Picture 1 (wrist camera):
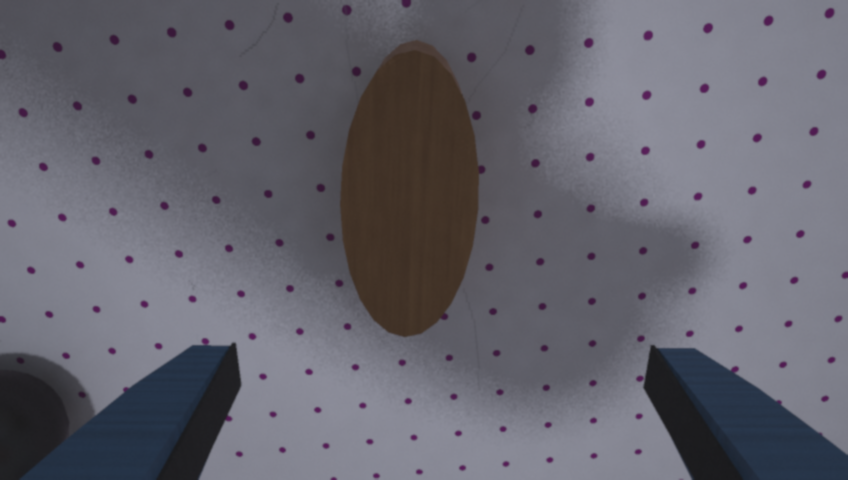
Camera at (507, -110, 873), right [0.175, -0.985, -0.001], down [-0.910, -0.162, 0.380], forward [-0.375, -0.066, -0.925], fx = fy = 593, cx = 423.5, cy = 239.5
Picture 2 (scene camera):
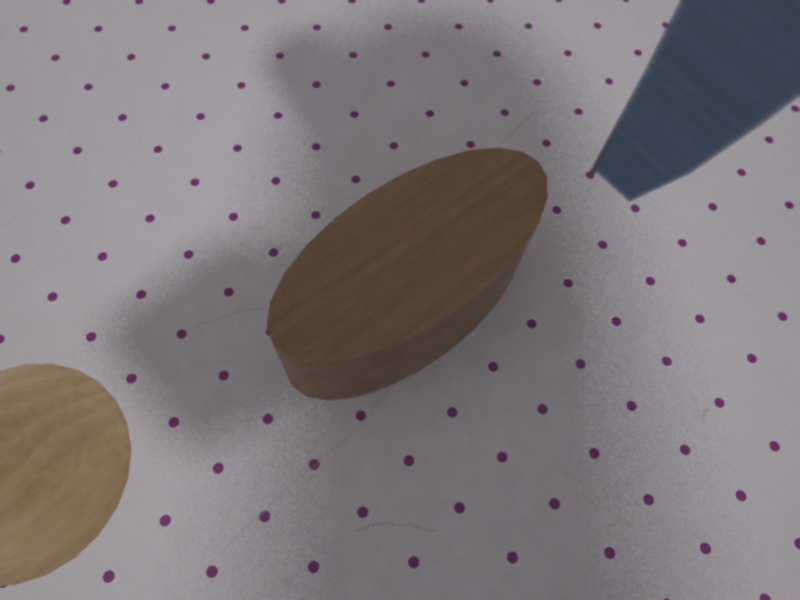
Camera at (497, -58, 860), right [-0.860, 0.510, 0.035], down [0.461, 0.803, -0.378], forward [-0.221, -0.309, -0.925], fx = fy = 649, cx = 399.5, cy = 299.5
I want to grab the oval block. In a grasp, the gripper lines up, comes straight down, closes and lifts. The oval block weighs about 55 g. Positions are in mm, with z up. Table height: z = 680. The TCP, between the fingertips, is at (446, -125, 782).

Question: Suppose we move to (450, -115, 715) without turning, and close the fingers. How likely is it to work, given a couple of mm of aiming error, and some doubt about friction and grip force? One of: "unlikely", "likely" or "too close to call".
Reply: too close to call
